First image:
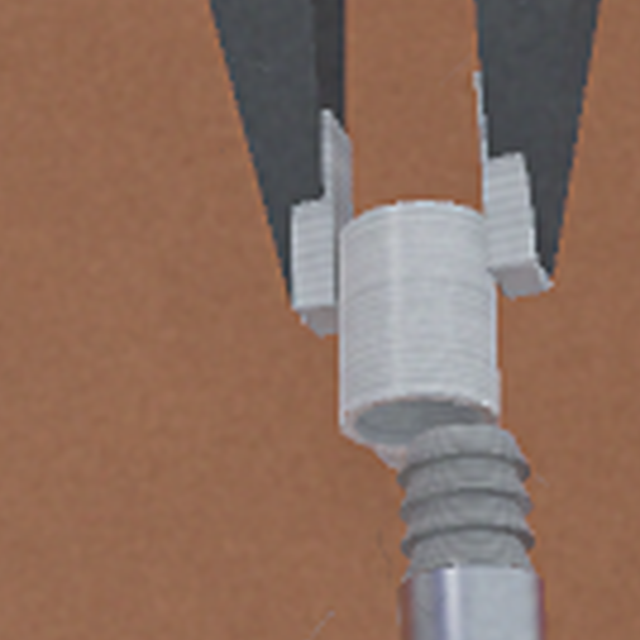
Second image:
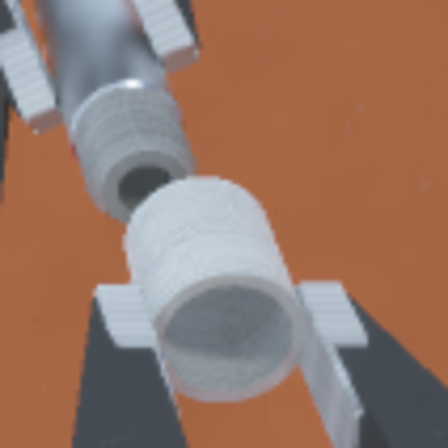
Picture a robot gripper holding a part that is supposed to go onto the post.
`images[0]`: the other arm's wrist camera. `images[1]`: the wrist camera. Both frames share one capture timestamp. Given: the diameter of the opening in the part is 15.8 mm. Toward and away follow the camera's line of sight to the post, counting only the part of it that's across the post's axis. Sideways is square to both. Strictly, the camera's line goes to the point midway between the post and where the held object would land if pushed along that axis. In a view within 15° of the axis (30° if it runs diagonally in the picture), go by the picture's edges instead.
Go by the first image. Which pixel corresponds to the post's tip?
[461, 443]

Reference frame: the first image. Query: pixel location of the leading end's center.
[419, 424]

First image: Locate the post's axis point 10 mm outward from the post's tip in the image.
[457, 366]

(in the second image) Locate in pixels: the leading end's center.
[195, 238]

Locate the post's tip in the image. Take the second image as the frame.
[145, 189]

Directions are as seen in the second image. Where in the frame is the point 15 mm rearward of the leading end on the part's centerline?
[213, 295]

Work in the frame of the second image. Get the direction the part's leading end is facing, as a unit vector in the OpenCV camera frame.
[0.05, -0.51, 0.86]

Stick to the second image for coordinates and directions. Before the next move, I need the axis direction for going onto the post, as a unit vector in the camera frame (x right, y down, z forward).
[0.02, -0.51, 0.86]

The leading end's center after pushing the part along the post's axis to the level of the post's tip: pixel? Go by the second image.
[188, 218]

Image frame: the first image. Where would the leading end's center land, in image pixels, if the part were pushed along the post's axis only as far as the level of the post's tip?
[421, 465]

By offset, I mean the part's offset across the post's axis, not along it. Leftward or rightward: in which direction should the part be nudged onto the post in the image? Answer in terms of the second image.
Leftward

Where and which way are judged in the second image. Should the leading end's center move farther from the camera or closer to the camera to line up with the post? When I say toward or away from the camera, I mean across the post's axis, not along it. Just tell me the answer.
closer

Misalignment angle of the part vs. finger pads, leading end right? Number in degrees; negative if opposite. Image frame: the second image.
2

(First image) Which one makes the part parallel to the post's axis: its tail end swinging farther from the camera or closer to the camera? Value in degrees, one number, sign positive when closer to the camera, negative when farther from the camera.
-1
